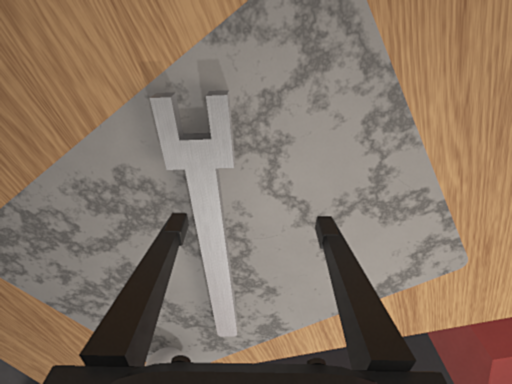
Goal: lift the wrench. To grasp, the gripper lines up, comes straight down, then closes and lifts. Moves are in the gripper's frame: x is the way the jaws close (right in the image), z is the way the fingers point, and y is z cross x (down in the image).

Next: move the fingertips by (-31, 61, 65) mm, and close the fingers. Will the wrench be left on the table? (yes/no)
no

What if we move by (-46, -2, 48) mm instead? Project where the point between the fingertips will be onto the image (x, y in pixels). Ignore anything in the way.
(182, 171)

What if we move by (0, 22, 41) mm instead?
(252, 207)
